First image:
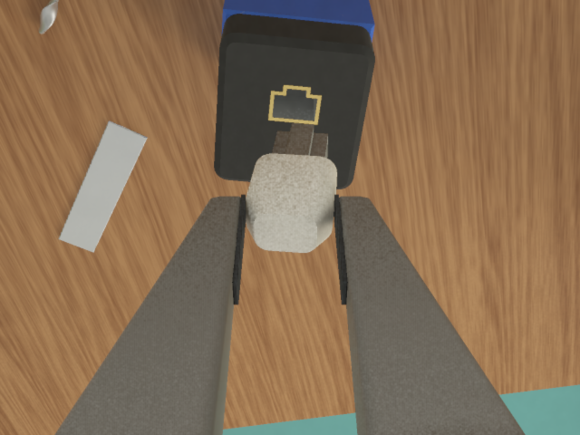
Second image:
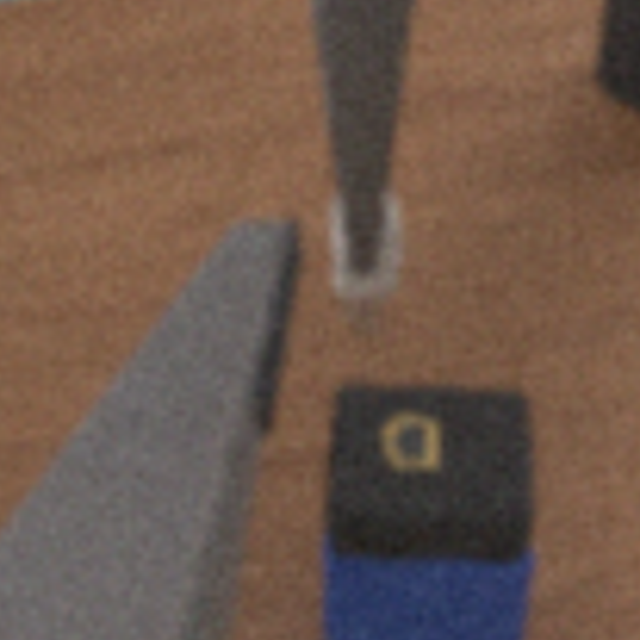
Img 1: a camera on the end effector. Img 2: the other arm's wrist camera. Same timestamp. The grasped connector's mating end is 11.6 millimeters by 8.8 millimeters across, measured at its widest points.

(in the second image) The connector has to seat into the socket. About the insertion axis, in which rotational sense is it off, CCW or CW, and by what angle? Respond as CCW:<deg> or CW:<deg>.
CCW:6
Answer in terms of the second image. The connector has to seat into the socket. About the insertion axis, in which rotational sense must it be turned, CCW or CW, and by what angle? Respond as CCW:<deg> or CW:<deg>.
CW:6
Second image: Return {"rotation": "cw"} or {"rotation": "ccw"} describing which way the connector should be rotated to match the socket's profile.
{"rotation": "cw"}
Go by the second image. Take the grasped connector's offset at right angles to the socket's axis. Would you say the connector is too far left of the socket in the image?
Yes
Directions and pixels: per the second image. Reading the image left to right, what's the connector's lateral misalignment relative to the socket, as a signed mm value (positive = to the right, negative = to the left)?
-11.3 mm
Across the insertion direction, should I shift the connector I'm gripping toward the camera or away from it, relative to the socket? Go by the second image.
I should shift it toward the camera.
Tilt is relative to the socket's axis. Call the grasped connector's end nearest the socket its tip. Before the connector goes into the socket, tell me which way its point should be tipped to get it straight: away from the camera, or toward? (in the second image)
Toward
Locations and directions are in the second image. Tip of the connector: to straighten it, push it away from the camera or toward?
Toward
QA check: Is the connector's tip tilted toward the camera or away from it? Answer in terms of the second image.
The tip is tilted 6° away from the camera.
